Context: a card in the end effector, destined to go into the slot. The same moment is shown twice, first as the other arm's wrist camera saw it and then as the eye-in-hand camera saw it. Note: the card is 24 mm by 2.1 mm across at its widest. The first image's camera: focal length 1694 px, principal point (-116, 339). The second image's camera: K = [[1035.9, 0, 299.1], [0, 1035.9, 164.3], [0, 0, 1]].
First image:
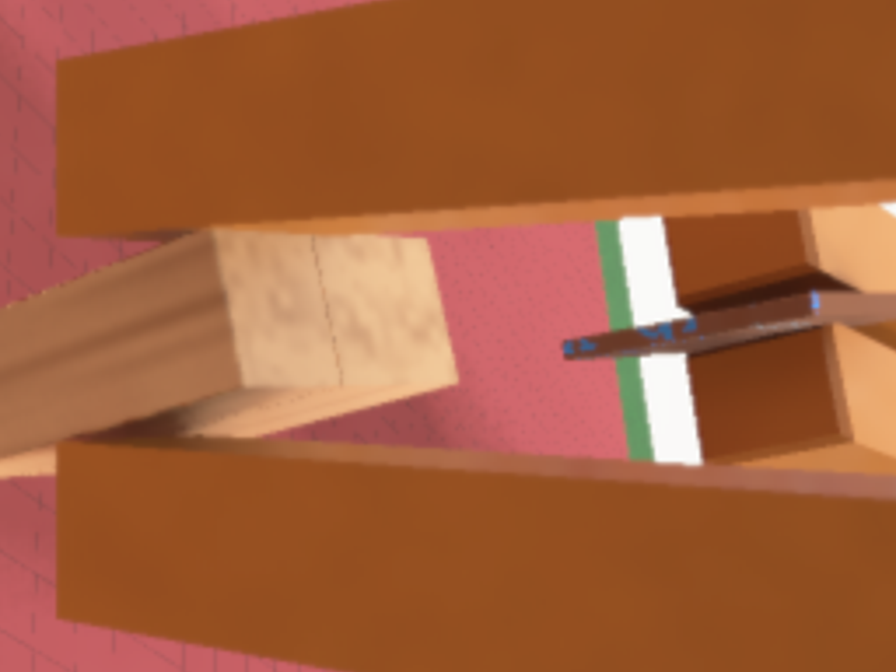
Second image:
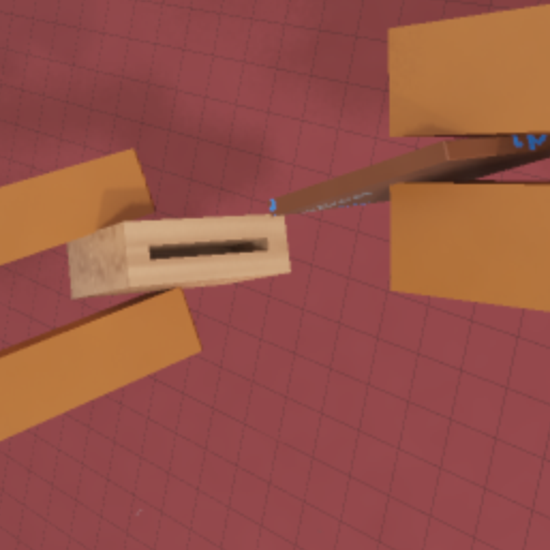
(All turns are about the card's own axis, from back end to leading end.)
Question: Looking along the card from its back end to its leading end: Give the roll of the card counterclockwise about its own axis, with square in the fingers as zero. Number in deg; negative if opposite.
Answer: 4

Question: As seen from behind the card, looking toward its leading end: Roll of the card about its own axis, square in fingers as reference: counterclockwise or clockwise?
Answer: Counterclockwise

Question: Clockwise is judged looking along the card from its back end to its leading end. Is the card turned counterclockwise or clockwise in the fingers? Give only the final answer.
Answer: Counterclockwise
